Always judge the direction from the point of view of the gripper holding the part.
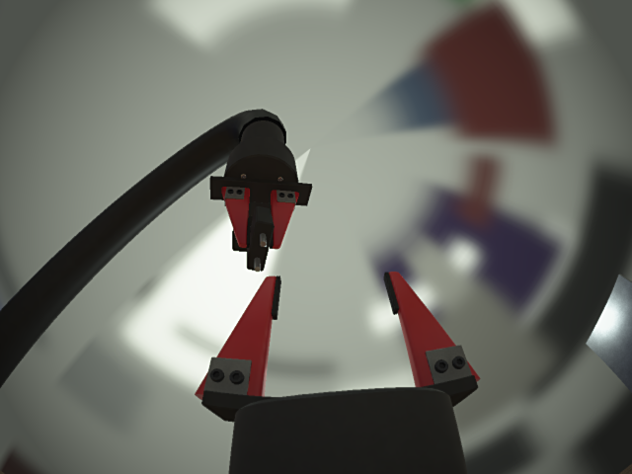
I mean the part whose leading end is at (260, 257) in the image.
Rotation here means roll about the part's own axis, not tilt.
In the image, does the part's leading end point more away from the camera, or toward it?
Toward

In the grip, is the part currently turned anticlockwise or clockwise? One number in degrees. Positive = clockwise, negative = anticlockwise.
-8
